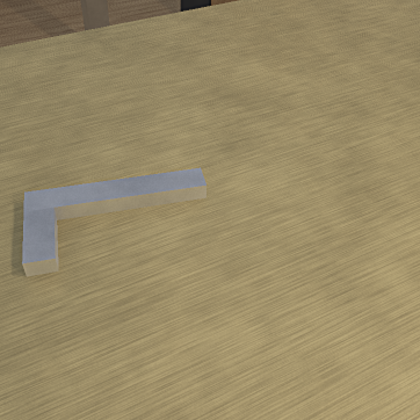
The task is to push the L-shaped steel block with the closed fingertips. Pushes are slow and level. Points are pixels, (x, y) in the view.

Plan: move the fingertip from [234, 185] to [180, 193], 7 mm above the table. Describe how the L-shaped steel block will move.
It slides along with almost no turn.
